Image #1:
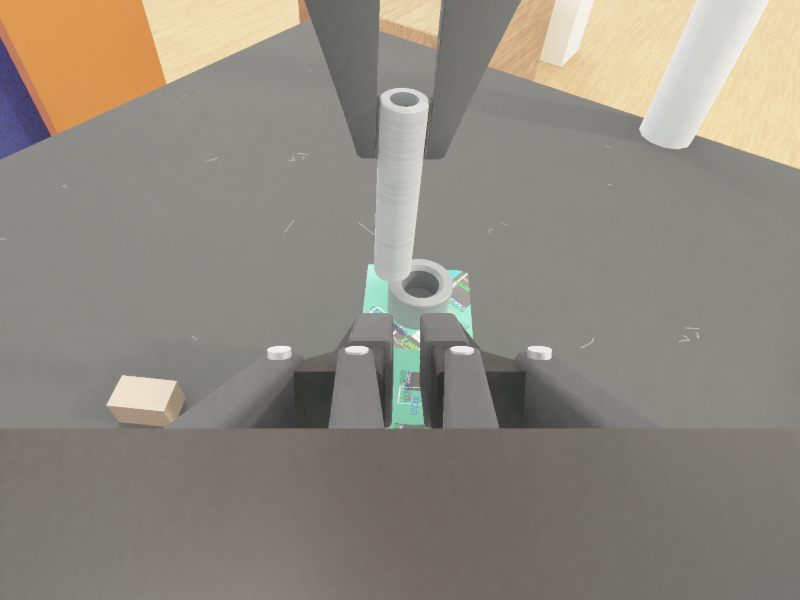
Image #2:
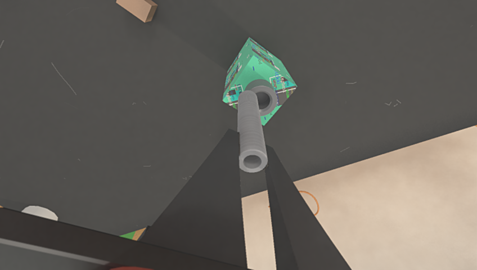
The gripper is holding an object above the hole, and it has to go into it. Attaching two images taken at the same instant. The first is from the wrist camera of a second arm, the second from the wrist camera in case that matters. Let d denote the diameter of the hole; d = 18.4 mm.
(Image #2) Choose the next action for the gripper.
Shift the object 11.6 mm right and 8.6 mm to the far side. Then slide it straight in.
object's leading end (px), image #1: (392, 268)
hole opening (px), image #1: (420, 281)
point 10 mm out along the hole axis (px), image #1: (422, 266)
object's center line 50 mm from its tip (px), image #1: (398, 179)
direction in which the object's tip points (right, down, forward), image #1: [-0.06, 0.65, 0.75]
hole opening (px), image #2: (260, 101)
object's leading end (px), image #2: (247, 99)
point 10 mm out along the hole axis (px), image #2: (261, 106)
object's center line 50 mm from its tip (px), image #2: (249, 129)
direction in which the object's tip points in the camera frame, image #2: [0.01, -0.56, 0.83]
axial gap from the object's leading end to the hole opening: 9.0 mm
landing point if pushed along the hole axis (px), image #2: (247, 95)
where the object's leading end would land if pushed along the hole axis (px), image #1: (391, 281)
